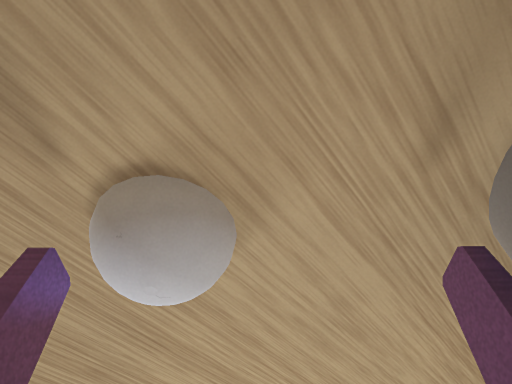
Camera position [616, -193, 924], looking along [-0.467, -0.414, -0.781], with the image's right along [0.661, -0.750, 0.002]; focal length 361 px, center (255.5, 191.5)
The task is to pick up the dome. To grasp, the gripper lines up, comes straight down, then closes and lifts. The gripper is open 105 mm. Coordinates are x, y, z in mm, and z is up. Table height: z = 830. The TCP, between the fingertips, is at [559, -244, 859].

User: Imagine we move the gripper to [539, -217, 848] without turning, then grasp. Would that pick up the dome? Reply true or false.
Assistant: false

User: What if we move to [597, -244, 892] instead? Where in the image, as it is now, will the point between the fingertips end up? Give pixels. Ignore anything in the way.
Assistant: [423, 307]

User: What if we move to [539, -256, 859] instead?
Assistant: [241, 312]

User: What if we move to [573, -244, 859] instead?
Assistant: [293, 235]

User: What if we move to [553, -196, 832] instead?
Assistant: [116, 127]

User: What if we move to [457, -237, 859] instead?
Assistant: [72, 382]

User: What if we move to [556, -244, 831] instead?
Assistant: [249, 201]

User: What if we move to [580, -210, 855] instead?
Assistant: [202, 131]
